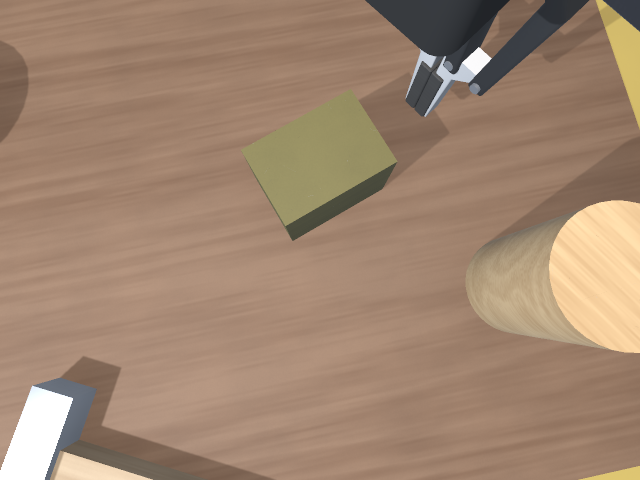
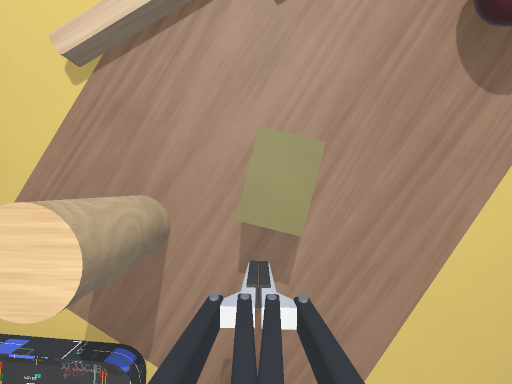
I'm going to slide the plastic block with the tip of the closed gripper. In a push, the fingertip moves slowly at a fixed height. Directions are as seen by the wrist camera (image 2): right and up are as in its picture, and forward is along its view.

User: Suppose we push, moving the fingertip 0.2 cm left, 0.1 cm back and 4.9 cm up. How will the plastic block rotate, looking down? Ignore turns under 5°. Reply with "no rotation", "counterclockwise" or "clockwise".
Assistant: clockwise

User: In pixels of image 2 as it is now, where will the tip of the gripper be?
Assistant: [256, 204]

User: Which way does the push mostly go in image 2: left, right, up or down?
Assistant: up

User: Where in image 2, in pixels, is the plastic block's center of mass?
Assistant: [277, 182]

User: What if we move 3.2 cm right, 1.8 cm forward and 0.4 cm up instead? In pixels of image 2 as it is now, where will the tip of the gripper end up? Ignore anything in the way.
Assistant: [296, 255]

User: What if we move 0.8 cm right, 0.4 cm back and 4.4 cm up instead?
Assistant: [270, 211]
